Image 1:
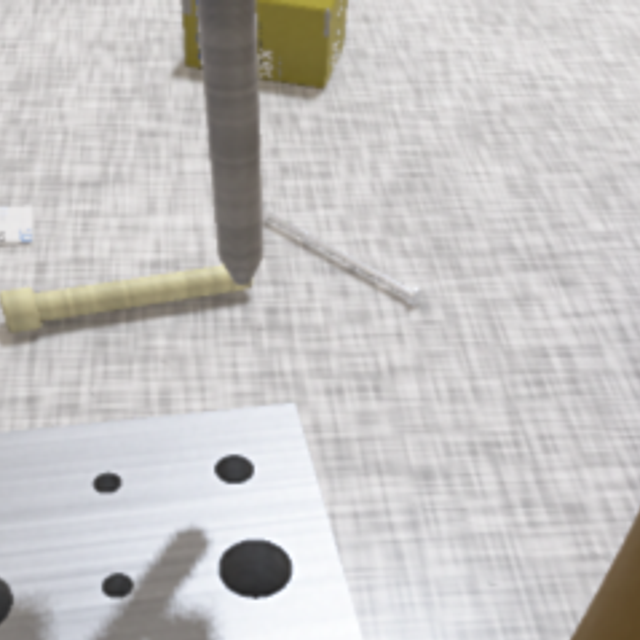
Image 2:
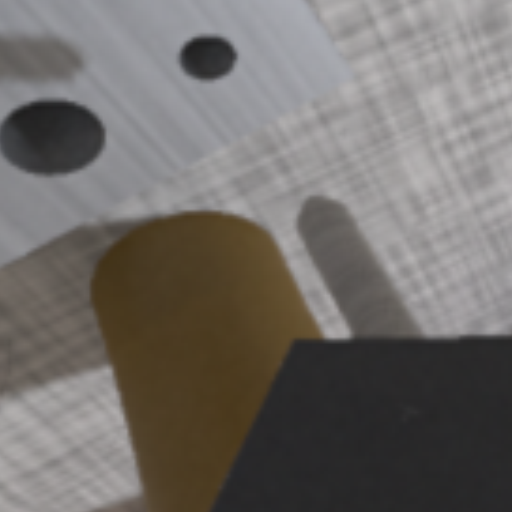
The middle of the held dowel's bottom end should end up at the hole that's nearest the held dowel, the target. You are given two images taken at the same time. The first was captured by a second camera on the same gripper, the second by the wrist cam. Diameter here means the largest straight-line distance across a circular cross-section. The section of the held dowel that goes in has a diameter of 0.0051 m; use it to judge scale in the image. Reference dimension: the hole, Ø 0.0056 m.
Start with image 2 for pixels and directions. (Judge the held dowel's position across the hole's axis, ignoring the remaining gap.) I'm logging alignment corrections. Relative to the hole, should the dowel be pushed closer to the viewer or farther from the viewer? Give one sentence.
It should be pushed closer to the viewer.
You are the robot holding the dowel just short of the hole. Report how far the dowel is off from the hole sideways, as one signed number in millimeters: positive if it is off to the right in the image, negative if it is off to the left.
+3 mm
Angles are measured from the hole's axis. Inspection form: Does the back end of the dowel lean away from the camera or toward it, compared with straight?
The back end leans 3° toward the camera.
